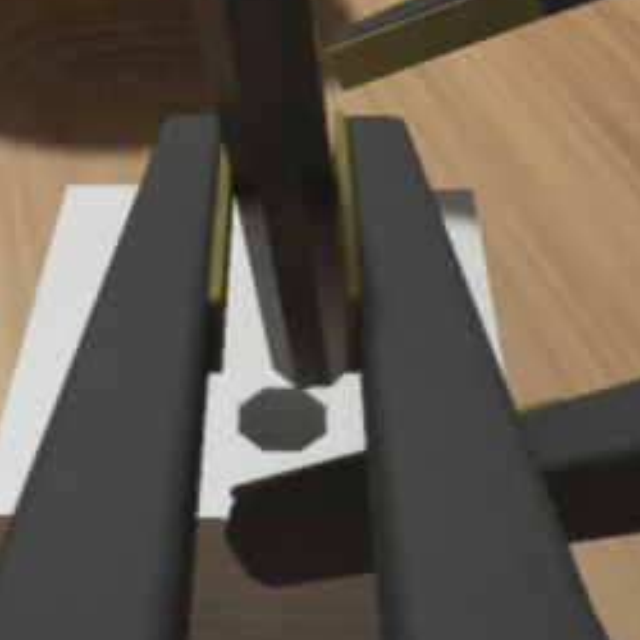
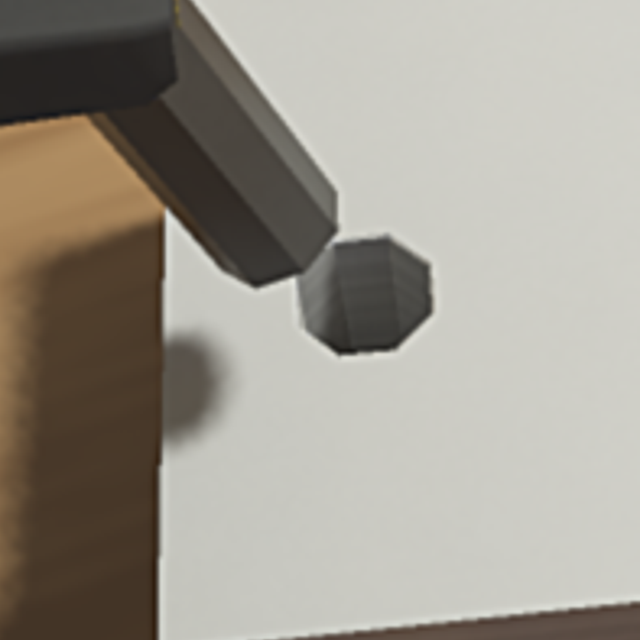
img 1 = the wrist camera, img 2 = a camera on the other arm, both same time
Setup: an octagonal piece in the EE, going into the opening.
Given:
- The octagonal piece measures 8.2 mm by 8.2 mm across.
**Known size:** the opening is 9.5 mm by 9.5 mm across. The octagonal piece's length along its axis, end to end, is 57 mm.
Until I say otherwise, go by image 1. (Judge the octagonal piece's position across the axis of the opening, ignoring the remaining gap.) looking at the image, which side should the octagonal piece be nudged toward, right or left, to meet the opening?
left
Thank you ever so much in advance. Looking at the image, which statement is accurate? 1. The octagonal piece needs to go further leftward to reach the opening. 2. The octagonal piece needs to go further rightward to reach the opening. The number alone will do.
1
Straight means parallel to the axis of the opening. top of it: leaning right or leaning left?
left
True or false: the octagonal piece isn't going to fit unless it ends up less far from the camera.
False
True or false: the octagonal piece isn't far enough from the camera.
True
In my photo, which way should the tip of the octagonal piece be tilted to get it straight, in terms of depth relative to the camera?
Toward the camera
